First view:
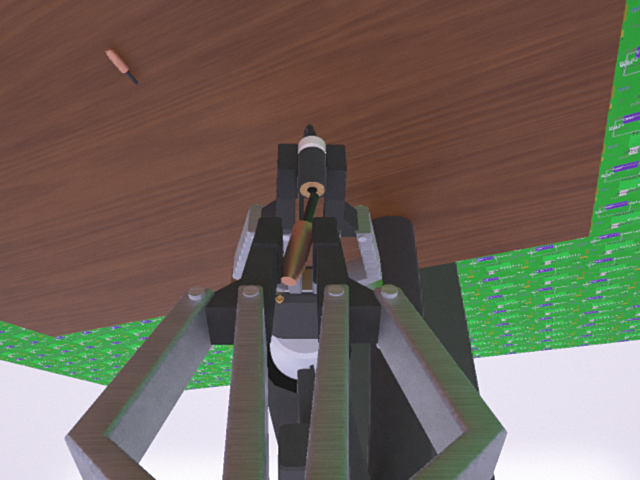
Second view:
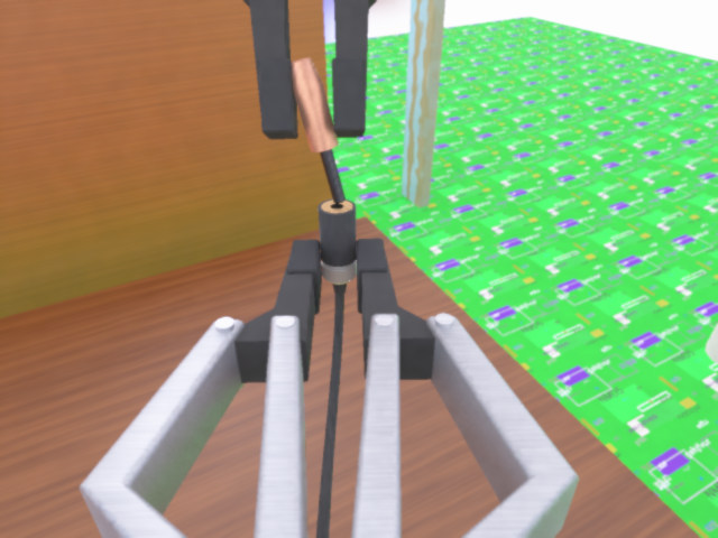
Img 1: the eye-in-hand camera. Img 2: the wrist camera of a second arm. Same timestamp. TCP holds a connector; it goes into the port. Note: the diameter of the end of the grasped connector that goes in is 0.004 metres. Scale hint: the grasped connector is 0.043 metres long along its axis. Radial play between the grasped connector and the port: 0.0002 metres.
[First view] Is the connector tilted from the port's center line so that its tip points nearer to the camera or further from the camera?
further
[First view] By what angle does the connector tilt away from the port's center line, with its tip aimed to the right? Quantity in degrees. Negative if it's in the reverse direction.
+13
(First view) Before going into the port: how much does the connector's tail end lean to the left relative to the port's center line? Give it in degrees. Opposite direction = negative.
+13
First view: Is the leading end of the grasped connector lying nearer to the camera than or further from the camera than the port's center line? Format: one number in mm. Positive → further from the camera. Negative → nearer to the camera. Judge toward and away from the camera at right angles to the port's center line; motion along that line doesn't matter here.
+0.8
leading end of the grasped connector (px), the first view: (314, 194)
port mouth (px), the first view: (312, 189)
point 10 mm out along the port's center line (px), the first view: (312, 209)
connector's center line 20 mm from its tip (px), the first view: (303, 231)
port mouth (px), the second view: (337, 206)
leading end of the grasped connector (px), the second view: (340, 201)
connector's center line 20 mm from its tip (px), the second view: (323, 140)
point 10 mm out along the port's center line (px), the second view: (335, 176)
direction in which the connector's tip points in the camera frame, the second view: [0.24, 0.85, 0.47]
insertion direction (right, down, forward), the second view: [0.01, 0.85, 0.53]
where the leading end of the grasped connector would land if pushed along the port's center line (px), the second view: (340, 207)
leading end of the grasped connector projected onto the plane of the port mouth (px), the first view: (314, 191)
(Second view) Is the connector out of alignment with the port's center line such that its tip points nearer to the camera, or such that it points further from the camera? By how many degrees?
nearer, 3 degrees
